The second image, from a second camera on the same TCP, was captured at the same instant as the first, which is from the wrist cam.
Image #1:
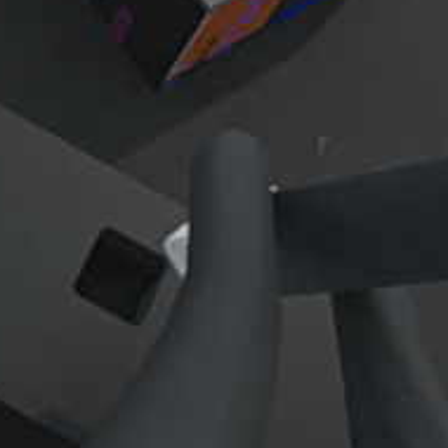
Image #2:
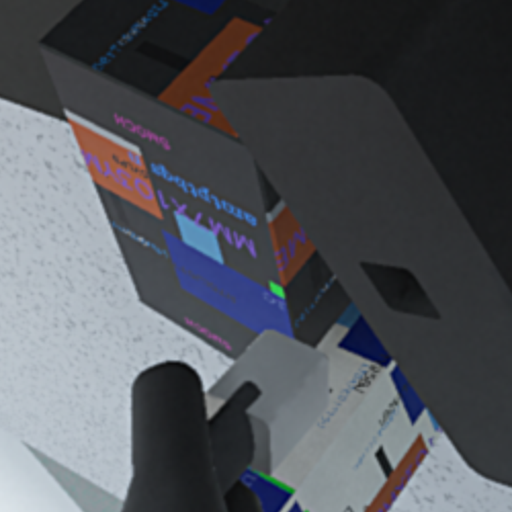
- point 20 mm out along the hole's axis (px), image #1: (175, 208)
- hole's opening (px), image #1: (121, 275)
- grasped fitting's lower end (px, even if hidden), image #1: (212, 255)
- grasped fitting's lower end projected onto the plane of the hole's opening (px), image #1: (162, 309)
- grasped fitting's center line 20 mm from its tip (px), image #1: (310, 240)
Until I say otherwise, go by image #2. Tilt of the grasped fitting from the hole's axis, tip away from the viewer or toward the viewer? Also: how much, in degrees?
16 deg away
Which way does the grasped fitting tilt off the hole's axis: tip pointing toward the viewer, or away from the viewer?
away
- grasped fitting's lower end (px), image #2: (298, 366)
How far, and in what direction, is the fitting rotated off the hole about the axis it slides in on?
25 degrees clockwise
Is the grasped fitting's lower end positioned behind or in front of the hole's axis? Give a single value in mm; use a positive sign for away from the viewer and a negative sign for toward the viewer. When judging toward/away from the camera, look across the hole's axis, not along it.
-4
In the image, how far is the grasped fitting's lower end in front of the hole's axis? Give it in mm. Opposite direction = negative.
4
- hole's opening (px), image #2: (399, 290)
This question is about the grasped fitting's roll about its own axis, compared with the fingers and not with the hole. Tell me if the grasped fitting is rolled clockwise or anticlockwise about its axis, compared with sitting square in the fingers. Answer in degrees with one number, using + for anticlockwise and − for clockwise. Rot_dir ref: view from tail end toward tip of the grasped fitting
-25
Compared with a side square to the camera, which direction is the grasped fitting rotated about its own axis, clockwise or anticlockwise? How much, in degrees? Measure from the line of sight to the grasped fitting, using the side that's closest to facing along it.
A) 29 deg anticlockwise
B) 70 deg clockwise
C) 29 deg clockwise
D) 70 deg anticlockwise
A
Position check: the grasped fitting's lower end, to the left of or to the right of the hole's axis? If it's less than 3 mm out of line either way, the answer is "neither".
left
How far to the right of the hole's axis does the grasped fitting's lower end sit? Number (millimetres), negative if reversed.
-4
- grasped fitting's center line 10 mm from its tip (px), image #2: (247, 423)
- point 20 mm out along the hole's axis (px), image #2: (303, 417)
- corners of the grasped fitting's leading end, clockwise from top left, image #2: (267, 327), (329, 355), (329, 406), (269, 377)
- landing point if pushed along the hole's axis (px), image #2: (383, 257)
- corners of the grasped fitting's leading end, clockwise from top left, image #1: (162, 244), (220, 198), (261, 265), (204, 313)
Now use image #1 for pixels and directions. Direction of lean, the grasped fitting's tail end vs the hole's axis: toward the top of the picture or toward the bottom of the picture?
down
